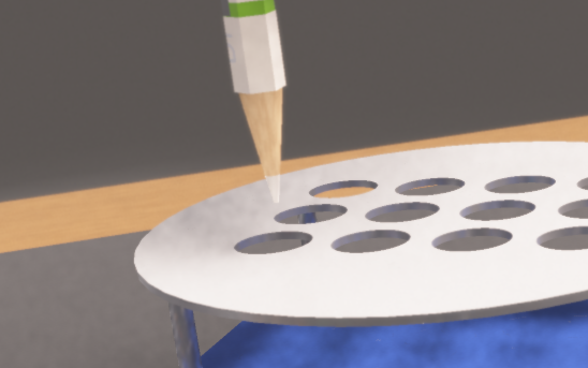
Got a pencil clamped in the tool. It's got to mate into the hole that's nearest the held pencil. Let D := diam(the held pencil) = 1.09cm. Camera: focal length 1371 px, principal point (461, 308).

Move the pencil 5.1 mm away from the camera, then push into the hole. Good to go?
Yes. It's already straight, so go ahead.
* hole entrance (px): (273, 242)
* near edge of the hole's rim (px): (275, 253)
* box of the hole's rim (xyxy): [234, 231, 312, 254]
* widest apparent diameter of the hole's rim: 79 px
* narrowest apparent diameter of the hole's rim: 21 px
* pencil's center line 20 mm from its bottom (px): (263, 111)
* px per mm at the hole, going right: 4.5
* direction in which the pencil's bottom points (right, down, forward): [0.09, 0.93, 0.35]
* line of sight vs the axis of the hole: 75°
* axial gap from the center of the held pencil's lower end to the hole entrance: 10.3 mm
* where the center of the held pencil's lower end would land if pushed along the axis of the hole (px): (282, 247)
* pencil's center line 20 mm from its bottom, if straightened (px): (263, 111)
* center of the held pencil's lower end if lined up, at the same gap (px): (267, 197)
